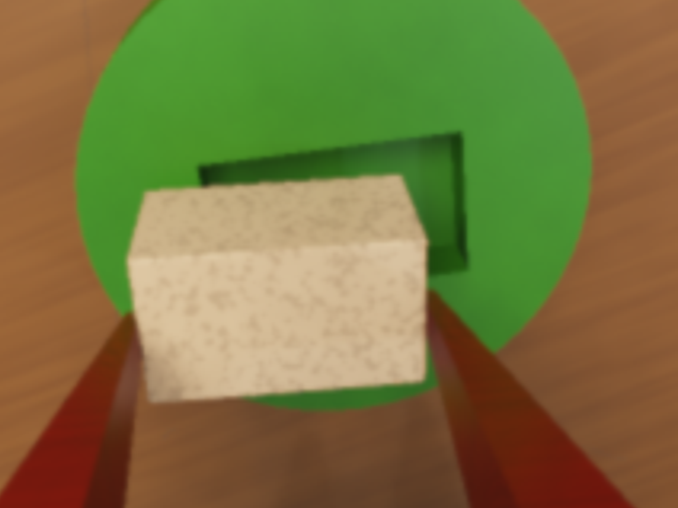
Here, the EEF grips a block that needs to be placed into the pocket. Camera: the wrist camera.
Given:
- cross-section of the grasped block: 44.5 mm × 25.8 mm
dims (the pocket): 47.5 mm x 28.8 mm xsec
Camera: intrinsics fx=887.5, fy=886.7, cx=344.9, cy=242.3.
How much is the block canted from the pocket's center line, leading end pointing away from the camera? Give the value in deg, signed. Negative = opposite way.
+1
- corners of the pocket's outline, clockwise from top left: (196, 165), (462, 131), (468, 271), (223, 305)
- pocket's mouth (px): (338, 221)
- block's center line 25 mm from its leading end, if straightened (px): (283, 320)
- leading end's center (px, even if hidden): (278, 248)
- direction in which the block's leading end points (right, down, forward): [-0.10, -0.44, 0.89]
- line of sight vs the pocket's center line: 26°
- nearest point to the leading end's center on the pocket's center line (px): (340, 227)
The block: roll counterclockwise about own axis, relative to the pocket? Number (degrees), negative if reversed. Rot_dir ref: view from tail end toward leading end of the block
-4
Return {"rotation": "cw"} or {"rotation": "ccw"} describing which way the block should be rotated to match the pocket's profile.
{"rotation": "ccw"}
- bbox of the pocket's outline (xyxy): [196, 131, 468, 305]
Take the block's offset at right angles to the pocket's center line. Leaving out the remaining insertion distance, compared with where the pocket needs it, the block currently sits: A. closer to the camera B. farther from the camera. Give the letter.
B
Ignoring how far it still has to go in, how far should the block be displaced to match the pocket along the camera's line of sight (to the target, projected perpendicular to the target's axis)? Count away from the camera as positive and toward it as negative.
-2.4 mm
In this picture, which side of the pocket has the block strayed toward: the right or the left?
It has strayed toward the left.
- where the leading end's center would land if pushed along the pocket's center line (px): (278, 241)
